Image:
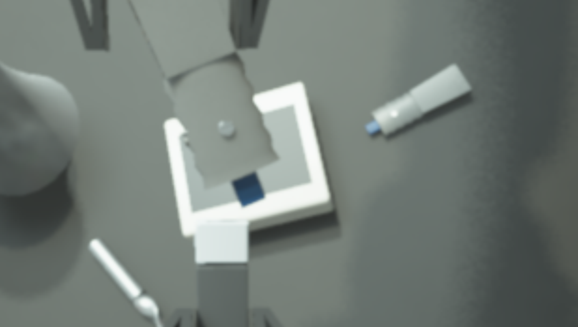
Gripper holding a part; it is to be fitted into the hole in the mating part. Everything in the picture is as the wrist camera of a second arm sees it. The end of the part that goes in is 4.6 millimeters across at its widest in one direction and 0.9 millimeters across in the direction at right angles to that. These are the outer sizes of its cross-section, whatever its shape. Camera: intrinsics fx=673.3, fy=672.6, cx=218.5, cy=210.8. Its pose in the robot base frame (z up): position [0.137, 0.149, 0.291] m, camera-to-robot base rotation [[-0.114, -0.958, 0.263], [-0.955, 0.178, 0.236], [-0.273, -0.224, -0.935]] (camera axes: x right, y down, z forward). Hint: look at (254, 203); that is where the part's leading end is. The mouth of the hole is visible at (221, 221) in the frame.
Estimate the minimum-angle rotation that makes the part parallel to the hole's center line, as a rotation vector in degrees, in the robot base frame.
[9, 5, -18]

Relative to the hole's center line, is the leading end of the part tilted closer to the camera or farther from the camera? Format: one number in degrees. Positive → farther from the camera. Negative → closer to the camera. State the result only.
1

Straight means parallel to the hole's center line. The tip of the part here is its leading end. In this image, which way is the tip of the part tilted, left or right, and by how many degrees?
Right, 21 degrees

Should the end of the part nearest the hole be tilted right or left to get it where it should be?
left

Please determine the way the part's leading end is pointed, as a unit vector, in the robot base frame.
[-0.87, -0.15, -0.47]

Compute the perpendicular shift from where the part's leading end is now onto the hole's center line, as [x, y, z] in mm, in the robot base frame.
[0.7, 5.2, 1.1]

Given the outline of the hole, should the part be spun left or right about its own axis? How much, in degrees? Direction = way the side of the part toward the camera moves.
Can't tell exactly from this view: somewhere between 33 degrees left and 1 degree left. A closer look or another angle would help.

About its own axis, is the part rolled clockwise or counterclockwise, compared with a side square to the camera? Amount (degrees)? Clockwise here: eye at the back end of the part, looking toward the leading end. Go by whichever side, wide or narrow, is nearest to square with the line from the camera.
Unclear from this view: probably between 0 degrees and 32 degrees counterclockwise. A closer look or another angle would help.

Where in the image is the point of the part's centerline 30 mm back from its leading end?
(184, 26)

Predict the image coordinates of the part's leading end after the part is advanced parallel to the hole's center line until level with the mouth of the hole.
(254, 221)

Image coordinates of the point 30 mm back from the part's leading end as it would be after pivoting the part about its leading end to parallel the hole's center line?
(253, 12)
